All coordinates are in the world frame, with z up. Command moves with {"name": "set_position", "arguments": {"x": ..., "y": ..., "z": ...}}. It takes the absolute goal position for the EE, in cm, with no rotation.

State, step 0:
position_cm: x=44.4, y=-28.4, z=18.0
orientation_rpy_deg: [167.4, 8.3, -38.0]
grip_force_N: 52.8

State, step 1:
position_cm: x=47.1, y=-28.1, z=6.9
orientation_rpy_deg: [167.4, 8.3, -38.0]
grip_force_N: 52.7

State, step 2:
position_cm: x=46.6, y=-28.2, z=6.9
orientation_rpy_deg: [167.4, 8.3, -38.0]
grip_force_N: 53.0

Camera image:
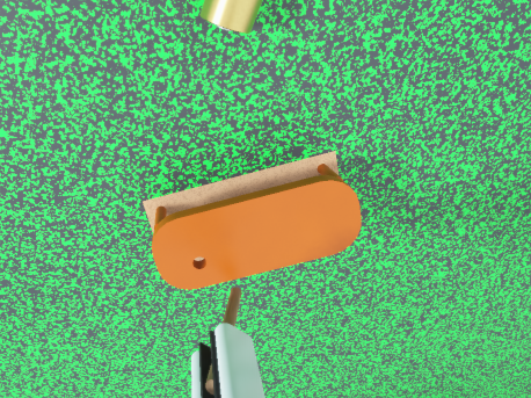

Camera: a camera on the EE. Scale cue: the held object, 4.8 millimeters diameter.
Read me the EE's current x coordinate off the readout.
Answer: 46.6
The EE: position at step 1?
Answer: x=47.1, y=-28.1, z=6.9
